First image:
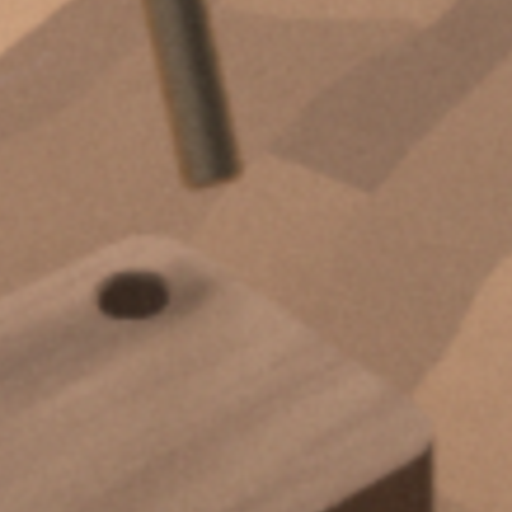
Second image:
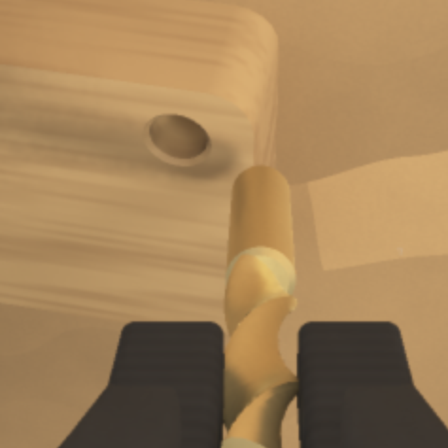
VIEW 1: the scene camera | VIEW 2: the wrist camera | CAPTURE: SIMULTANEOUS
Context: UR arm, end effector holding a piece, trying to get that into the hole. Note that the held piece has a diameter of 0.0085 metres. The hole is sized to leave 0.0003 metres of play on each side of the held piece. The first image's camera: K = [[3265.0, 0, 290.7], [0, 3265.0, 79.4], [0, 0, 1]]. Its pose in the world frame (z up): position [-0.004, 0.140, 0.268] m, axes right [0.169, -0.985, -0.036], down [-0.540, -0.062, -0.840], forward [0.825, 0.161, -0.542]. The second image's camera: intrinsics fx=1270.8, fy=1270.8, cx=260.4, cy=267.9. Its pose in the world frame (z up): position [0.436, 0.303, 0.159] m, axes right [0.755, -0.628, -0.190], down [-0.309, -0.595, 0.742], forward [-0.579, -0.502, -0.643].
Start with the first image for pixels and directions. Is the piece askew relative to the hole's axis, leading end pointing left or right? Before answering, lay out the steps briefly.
Leading end at [214, 183]
20 mm back along its center line: [181, 31]
If it were straight, that would be at [206, 51]
The difference has a component of 23.3 px left
At about 7.94 px/mm, that's 23.3 / 7.94 = 2.9 mm
Its rear end leans asin(2.9 / 20) = 8° that way, so its leading end points right
Final answer: Right
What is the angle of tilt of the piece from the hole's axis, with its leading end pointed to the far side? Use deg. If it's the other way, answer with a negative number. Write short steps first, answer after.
If it were straight, the piece would be seen about 55° from end-on
It's seen about 84° from end-on
Its rear end leans 84 - 55 = 29° to the far side, so its leading end points to the near side
Final answer: -29
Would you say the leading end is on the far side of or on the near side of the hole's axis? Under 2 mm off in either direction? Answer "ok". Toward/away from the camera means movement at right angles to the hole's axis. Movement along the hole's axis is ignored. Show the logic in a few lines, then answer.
The first image: leading end at [214, 183], hole at [132, 294]
The second image: leading end at [260, 191], hole at [177, 140]
Let g be the gap along the axis, d the offset away from the first image's camera, and s the offset to the right in the first image
s ≈ 11.3 mm
In the first image it looks 13.3 mm out along the axis: 0.8 g + 0.59 d - 0.01 s = 13.3
In the second image it looks 3.0 mm out along the axis: 0.71 g - 0.66 d + 0.24 s = 3.0
Solving: g = 9.5 mm, d = 9.8 mm
Final answer: Far side
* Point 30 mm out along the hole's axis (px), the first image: [117, 96]
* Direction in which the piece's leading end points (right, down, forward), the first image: [0.21, 0.97, 0.07]
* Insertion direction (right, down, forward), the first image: [0.04, 0.84, 0.54]
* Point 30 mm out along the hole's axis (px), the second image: [126, 287]
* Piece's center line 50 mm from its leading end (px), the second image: [260, 328]
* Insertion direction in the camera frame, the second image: [0.19, -0.74, 0.64]
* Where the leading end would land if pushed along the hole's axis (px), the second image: [272, 148]
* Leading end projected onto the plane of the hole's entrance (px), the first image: [218, 243]
